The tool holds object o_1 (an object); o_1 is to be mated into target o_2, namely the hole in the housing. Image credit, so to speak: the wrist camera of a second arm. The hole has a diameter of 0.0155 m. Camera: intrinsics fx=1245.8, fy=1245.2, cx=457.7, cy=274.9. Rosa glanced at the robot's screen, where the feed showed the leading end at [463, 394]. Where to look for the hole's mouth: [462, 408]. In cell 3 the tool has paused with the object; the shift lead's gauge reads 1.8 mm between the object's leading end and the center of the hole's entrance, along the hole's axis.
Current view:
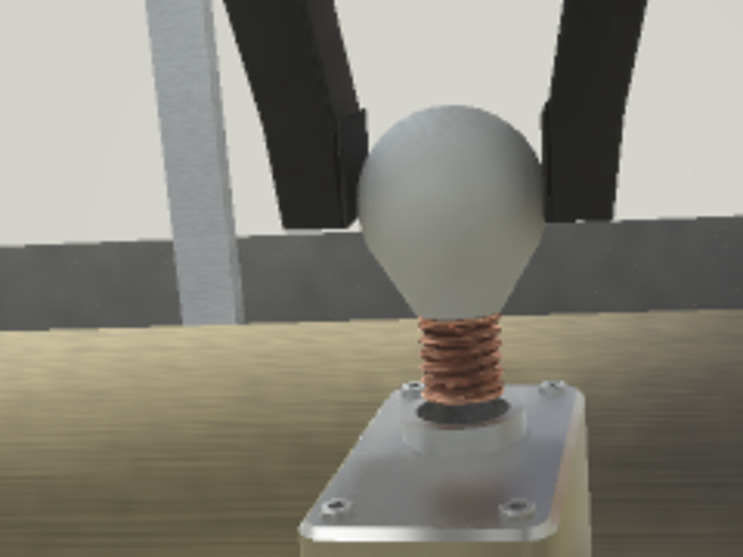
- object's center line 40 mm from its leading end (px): [449, 150]
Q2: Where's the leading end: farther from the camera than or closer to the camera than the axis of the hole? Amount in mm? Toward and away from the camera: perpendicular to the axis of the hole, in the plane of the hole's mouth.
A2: farther, 2 mm
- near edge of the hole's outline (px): [463, 424]
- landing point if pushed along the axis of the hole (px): [463, 405]
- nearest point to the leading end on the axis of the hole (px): [462, 398]
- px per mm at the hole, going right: 6.1
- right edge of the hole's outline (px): [510, 405]
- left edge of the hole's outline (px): [415, 412]
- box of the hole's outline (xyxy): [415, 394, 510, 424]
